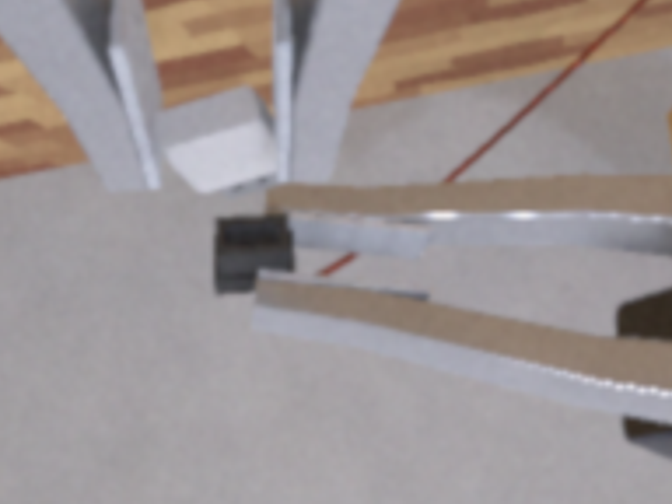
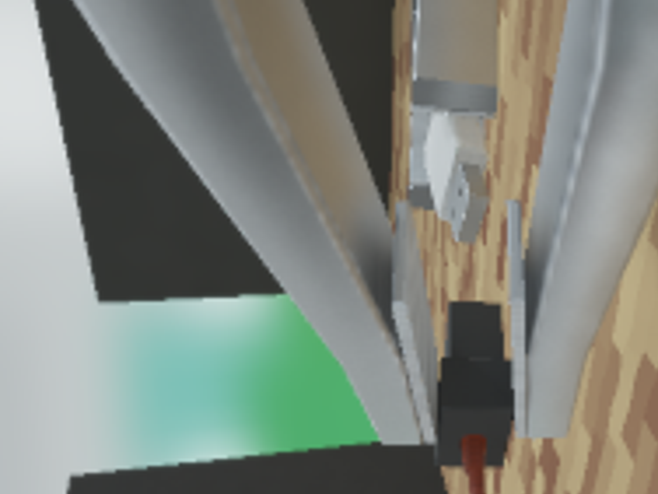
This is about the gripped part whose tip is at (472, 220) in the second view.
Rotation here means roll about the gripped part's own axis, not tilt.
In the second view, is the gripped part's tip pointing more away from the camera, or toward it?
Toward

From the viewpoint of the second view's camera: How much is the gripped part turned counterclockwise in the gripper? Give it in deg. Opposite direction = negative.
-12

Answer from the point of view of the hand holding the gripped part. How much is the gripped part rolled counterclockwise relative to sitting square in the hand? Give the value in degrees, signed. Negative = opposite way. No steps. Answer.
12

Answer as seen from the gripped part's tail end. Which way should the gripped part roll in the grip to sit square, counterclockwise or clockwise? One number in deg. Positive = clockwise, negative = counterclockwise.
12

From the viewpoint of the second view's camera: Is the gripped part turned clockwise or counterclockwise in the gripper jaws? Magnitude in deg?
12° clockwise
